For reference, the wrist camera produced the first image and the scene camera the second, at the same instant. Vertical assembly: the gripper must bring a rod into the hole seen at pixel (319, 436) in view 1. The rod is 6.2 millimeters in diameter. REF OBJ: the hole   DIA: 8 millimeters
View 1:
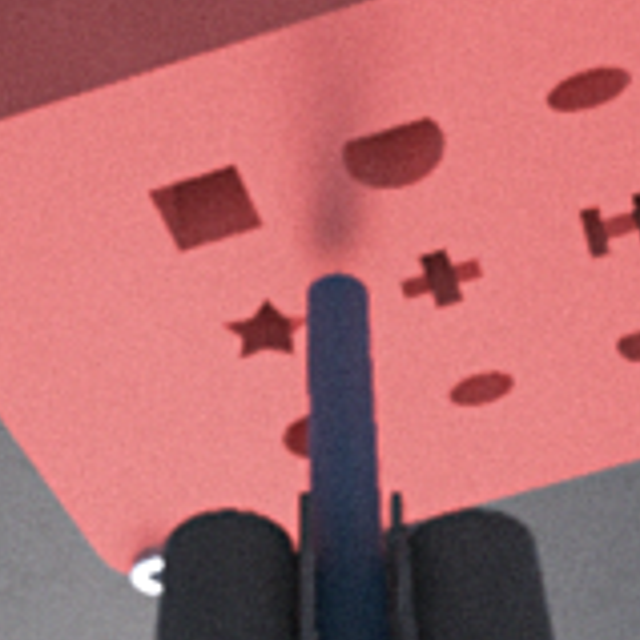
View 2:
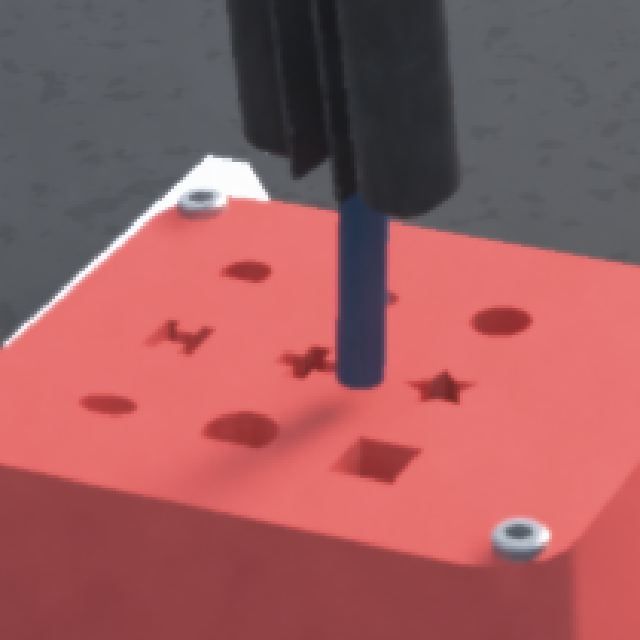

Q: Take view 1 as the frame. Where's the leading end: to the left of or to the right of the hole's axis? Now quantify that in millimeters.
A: right, 4.2 mm

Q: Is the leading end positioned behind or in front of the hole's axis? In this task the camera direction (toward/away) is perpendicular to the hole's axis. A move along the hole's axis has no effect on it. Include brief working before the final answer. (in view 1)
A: View 1: leading end at (337, 295), hole at (319, 436)
View 2: leading end at (360, 376), hole at (501, 321)
Let g be the gap along the axis, d the offset away from view 1's camera, and s the offset to the right in view 1
s ≈ 4.2 mm
In view 1 it looks -12.9 mm out along the axis: 0.78 g + 0.63 d - 0.01 s = -12.9
In view 2 it looks -17.3 mm across the axis (right is positive): 0.59 d - 0.81 s = -17.3
Solving: g = 2.5 mm, d = -23.6 mm
=> in front

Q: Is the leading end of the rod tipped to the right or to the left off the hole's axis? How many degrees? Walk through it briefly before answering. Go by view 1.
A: Leading end at (337, 295)
30 mm back along its center line: (347, 557)
If it were straight, that would be at (384, 555)
The difference has a component of 37.0 px to the left
At about 12.25 px/mm, that's 37.0 / 12.25 = 3.0 mm
Its tail end leans asin(3.0 / 30) = 6° that way, so its leading end points to the right
=> right, 6 deg
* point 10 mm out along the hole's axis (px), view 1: (330, 511)
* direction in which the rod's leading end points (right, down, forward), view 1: [0.00, -0.67, 0.74]
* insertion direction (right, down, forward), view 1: [-0.10, -0.67, 0.74]
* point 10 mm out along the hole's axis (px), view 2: (498, 251)
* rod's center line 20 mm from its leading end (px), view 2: (363, 235)
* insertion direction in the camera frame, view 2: [0.04, 0.87, 0.48]
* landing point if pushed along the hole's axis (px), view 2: (361, 394)
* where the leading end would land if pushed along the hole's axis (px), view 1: (333, 276)

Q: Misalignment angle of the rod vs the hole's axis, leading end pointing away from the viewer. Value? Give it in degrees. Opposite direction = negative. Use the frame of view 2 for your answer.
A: 4

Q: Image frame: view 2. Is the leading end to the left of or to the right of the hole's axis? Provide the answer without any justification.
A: left

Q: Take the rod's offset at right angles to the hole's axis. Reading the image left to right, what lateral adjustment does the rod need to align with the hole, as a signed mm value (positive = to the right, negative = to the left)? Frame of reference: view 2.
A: +17.6 mm
